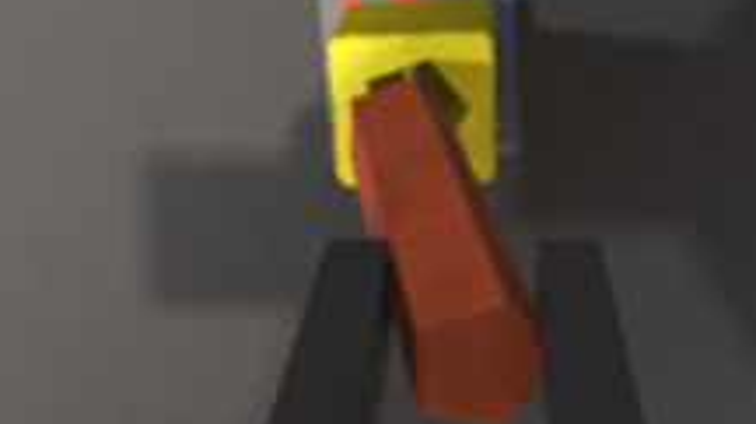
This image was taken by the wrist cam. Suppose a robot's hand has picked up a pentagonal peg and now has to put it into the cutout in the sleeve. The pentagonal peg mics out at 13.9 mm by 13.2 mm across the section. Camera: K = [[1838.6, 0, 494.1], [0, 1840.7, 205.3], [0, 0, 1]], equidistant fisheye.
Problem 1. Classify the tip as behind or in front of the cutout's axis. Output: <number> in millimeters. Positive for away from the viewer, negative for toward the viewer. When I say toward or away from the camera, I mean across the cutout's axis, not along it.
-0.1

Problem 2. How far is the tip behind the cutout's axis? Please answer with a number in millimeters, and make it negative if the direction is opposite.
-0.1

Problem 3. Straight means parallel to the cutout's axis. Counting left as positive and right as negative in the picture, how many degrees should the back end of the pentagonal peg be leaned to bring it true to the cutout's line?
9.6°

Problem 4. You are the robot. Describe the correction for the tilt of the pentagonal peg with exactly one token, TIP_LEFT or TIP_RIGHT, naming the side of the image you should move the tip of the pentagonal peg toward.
TIP_RIGHT

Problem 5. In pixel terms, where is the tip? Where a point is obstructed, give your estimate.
[396, 127]

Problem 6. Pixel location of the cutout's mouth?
[414, 110]

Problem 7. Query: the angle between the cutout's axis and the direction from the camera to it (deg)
18.4

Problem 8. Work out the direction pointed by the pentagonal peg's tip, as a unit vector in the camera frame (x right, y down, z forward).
[-0.16, -0.36, 0.92]

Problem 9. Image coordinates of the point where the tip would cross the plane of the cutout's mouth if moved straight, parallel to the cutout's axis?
[399, 107]

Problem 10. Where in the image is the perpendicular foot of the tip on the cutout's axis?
[411, 130]
